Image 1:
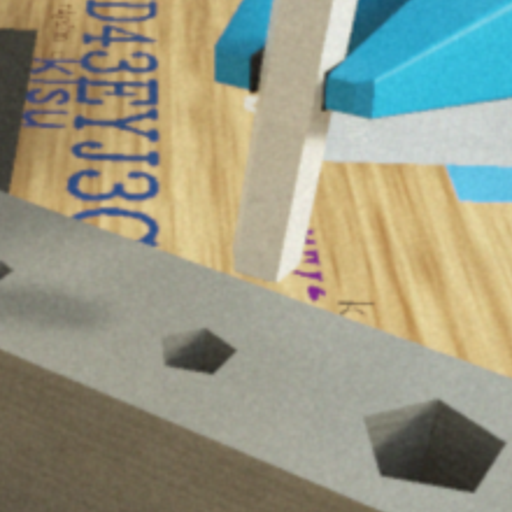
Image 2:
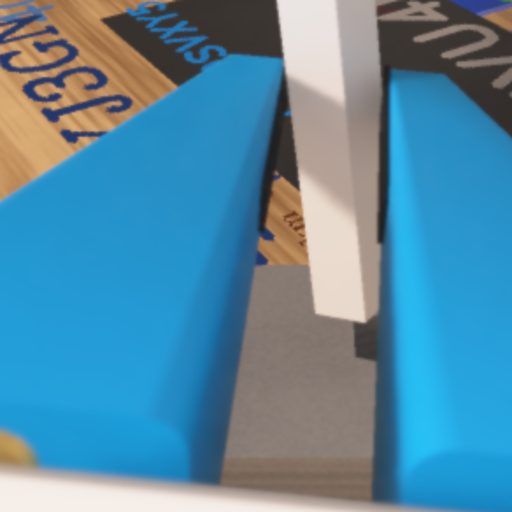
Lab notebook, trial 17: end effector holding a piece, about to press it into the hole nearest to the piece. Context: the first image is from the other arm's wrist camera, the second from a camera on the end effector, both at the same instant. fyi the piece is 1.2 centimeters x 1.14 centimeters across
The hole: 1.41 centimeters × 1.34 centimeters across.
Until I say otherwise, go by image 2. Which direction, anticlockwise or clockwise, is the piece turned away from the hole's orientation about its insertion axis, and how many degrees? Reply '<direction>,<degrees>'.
clockwise,4
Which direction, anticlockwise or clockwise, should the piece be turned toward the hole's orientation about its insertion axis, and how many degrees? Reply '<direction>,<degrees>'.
anticlockwise,4
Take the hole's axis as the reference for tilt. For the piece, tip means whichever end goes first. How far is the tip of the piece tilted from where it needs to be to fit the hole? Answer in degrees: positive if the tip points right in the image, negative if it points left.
+5°
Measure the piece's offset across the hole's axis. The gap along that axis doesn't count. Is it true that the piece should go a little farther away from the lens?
Yes
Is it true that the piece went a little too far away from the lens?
No
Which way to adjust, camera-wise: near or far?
Far.
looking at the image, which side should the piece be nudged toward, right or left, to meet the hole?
right
